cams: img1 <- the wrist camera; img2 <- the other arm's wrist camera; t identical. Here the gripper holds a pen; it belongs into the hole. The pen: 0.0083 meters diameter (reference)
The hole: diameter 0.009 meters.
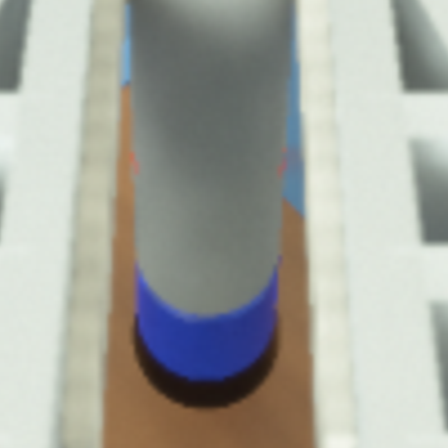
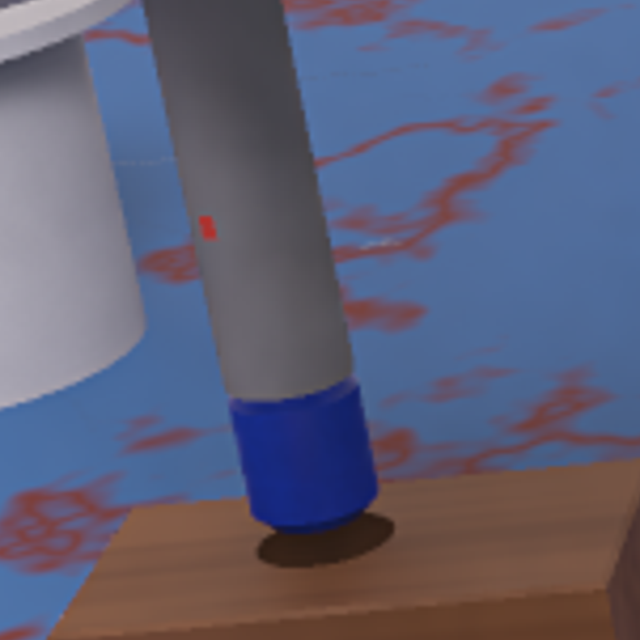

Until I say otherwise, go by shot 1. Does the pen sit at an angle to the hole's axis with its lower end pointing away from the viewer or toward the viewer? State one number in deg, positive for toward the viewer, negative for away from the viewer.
0.0

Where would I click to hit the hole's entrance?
[206, 332]

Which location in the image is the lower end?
[206, 315]

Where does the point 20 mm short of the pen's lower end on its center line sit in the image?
[208, 153]

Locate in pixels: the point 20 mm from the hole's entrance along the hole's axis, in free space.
[207, 173]

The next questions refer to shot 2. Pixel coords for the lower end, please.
[318, 514]

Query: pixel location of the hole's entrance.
[325, 539]

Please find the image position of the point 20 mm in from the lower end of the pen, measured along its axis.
[257, 219]

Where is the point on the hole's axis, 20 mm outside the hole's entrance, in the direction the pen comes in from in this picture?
[264, 246]

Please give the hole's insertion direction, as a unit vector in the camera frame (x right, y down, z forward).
[0.12, 0.91, 0.40]

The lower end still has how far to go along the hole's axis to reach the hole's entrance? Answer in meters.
0.002 m

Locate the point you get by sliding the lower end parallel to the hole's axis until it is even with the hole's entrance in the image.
[323, 538]

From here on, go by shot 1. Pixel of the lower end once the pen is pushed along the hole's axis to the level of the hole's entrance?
[206, 328]
